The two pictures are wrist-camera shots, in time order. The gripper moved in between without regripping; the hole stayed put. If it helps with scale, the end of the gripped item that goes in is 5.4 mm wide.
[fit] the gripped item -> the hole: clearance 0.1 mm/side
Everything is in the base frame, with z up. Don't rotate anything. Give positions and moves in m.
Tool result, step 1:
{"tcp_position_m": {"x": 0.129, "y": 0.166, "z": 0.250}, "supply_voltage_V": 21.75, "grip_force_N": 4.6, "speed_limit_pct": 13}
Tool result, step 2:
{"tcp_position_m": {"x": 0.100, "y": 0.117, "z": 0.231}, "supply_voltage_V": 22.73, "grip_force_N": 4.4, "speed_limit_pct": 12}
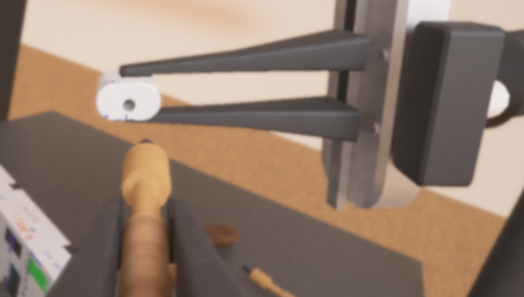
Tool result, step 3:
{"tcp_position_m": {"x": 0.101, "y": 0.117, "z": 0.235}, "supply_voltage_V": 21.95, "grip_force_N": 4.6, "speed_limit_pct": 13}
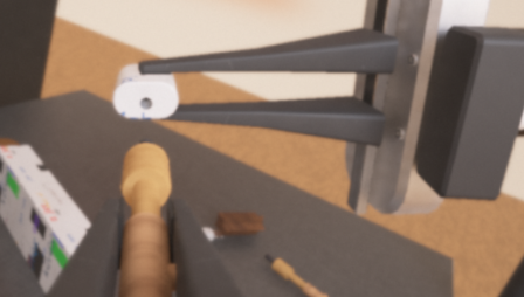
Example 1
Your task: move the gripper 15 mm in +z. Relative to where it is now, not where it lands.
{"x": 0.000, "y": 0.000, "z": 0.015}
